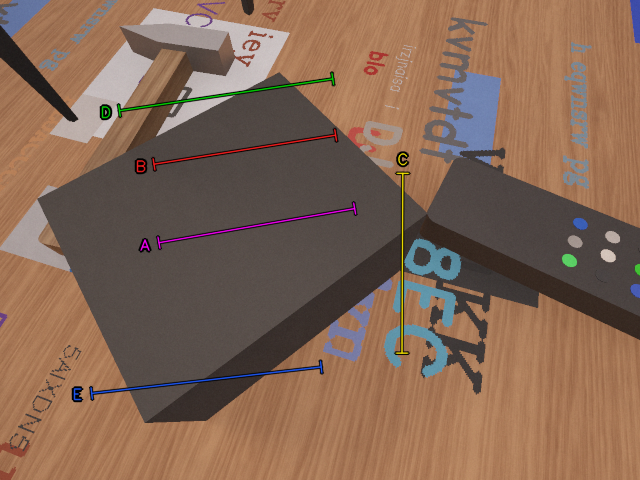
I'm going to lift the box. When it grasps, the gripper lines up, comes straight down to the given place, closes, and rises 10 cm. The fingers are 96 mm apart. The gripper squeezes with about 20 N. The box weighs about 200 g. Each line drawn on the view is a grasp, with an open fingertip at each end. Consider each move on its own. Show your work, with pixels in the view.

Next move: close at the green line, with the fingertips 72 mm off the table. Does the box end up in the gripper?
Open fingertips: (119, 110) and (332, 78)
Way in: clear.
Between the pads: nothing. They close 9 mm short of it.
Answer: No

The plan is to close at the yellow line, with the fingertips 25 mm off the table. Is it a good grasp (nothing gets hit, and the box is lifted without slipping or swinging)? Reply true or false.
Open fingertips: (402, 353) and (402, 173)
Way in: clear.
The fingers overlap it by 38 mm from their tips.
They only catch its edge, so the first finger pushes it aside.
Answer: false
